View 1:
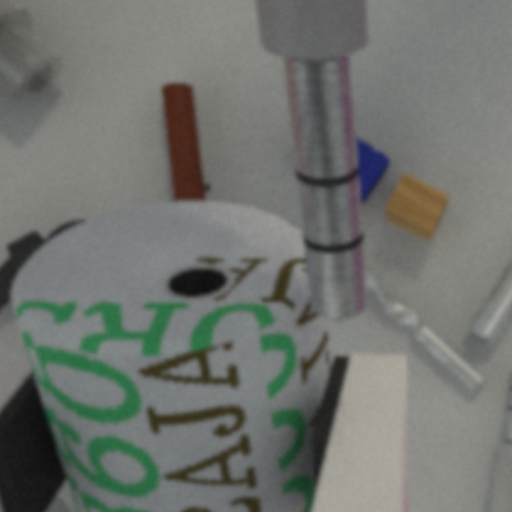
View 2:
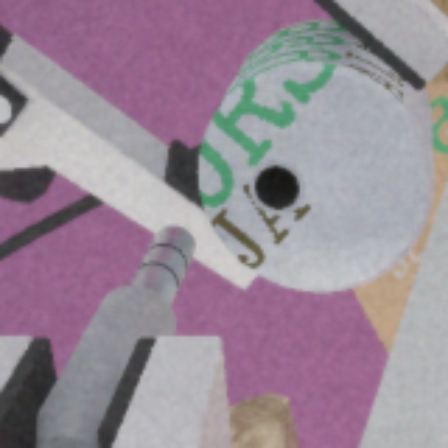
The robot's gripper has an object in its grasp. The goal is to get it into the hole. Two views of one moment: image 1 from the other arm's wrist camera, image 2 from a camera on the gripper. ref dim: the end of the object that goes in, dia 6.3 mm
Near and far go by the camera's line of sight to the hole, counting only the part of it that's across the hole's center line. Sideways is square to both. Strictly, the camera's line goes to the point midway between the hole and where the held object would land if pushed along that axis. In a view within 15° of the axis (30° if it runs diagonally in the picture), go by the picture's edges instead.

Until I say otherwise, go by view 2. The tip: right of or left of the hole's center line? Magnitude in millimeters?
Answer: 10.7 mm left
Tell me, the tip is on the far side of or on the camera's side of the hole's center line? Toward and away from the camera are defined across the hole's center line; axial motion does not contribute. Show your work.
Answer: View 2: tip at (176, 242), hole at (277, 187)
View 1: tip at (340, 310), hole at (197, 282)
Let g be the gap along the axis, d the offset away from view 2's camera, and s the offset to the right in view 2
s ≈ -10.7 mm
In view 2 it looks 13.1 mm out along the axis: 0.32 g + 0.94 d + 0.08 s = 13.1
In view 1 it looks -5.2 mm out along the axis: 0.87 g + 0.49 s = -5.2
Solving: g = 0.0 mm, d = 14.8 mm
Final answer: Far side
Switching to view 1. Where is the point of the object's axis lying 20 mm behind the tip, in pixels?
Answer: (324, 141)
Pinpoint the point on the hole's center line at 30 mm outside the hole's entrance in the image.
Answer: (147, 18)
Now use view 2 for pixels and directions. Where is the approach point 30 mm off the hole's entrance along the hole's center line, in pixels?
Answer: (253, 258)
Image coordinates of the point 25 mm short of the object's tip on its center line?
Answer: (144, 306)
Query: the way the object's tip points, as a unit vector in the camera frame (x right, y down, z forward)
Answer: [-0.02, -0.49, 0.87]
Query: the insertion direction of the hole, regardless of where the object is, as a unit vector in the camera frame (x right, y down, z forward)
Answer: [-0.02, -0.49, 0.87]
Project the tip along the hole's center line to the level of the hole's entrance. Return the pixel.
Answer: (176, 242)
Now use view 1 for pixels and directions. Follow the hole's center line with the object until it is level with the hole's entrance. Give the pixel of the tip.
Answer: (340, 311)
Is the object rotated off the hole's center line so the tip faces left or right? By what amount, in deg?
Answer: 0°
